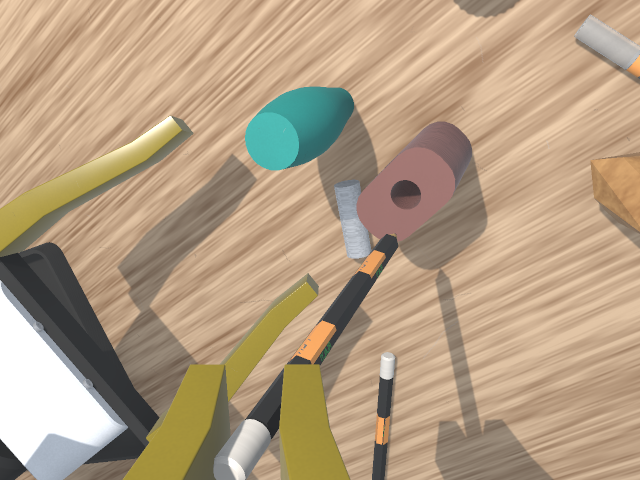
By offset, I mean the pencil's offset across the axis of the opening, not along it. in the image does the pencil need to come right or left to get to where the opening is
right
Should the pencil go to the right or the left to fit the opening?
It should go to the right.
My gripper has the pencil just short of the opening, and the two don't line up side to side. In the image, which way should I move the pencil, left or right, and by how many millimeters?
Right, 1.3 mm
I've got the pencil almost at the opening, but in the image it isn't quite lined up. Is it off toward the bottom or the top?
bottom
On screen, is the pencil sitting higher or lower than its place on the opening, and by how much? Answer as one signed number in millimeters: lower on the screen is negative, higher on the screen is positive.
-14.1 mm
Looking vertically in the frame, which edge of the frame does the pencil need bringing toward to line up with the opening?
The top edge
